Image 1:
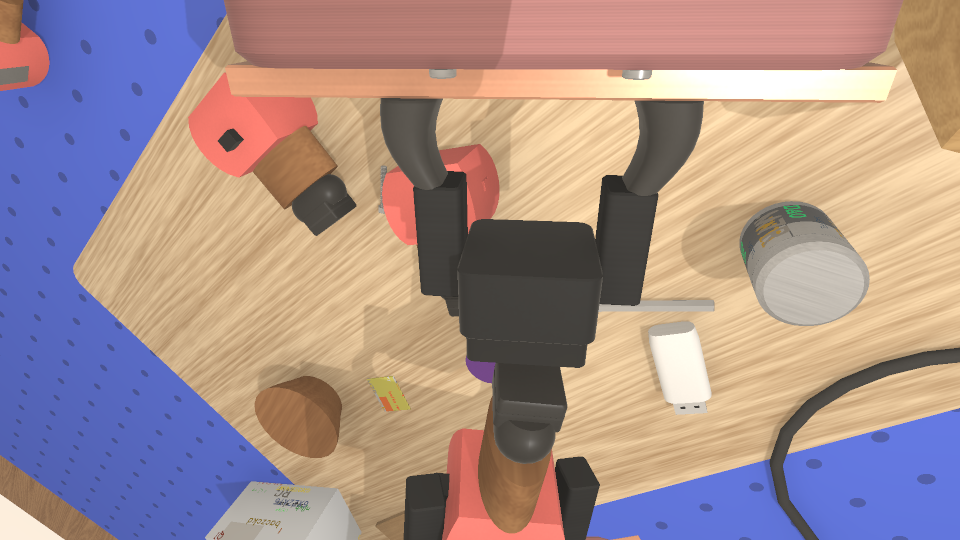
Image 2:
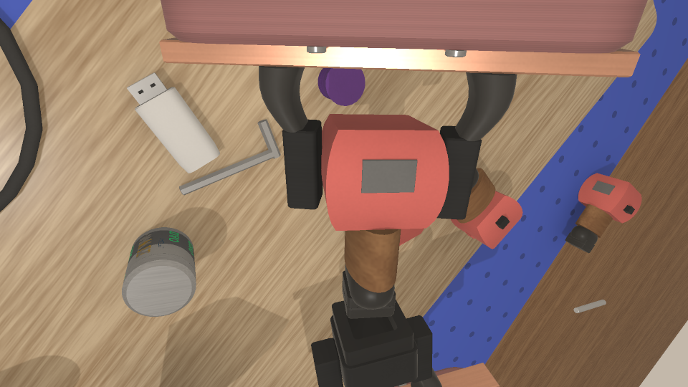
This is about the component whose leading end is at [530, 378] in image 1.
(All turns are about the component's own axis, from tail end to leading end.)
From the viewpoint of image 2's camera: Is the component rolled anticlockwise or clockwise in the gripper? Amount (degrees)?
Anticlockwise, 13°

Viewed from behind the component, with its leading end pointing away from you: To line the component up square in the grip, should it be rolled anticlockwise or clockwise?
Clockwise

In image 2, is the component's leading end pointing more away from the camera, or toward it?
Away

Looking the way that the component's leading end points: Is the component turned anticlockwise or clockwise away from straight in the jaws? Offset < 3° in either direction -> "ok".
Anticlockwise

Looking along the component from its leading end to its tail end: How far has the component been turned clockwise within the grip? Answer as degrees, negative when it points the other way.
13
